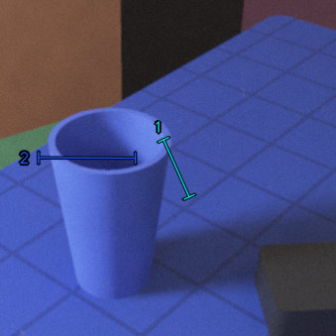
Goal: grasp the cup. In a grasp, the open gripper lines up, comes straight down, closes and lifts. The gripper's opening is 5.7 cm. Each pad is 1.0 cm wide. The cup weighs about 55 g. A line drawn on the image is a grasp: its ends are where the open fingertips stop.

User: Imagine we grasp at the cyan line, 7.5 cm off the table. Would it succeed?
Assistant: No.
